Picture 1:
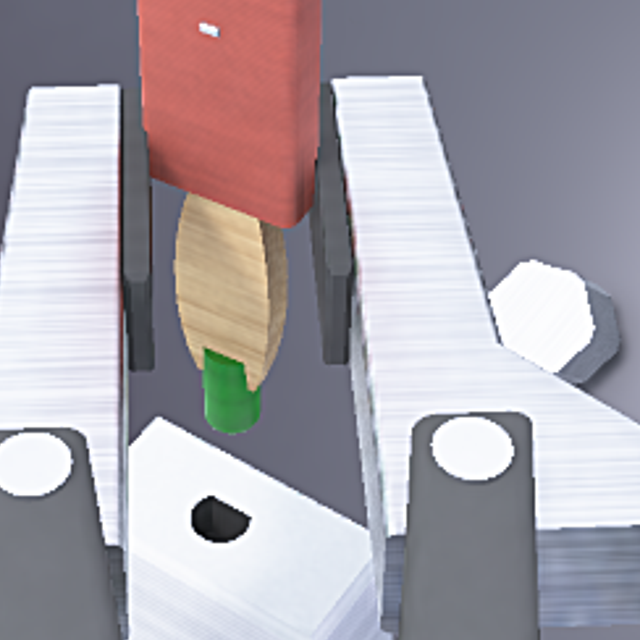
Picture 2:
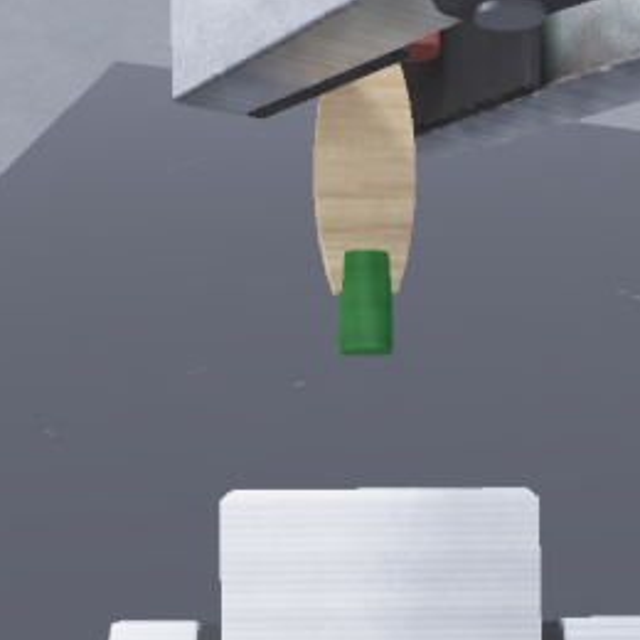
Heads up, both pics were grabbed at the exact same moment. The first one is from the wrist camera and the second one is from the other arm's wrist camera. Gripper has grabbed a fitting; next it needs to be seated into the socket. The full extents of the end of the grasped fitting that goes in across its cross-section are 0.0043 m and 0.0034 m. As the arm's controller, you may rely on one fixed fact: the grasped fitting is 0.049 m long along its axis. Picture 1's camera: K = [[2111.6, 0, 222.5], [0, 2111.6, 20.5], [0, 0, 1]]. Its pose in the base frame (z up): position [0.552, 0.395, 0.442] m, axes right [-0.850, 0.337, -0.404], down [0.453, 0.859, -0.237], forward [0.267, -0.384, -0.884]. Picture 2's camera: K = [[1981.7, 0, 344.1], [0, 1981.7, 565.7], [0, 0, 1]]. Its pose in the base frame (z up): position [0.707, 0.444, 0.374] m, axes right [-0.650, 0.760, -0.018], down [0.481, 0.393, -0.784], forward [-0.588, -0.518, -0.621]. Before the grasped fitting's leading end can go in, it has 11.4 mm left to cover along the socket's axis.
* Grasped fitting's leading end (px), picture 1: x=232, y=413
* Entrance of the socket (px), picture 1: x=220, y=518
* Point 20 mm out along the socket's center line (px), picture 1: x=217, y=345
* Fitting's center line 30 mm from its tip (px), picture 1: x=229, y=117
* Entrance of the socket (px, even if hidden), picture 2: x=364, y=496
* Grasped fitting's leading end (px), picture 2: x=366, y=352
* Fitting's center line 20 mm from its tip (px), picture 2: x=363, y=100
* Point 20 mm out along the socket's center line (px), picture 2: x=361, y=239
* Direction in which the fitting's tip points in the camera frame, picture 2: [0.01, 1.00, -0.07]
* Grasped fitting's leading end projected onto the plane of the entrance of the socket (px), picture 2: x=367, y=498
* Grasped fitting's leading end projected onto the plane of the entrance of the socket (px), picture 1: x=233, y=507
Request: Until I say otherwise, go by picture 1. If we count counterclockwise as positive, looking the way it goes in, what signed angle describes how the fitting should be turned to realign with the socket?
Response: -5°
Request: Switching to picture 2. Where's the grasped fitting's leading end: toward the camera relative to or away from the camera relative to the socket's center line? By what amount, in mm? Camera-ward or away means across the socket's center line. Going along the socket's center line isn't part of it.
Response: Away, 1.4 mm
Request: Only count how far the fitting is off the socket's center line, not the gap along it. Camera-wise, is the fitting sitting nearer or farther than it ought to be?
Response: farther
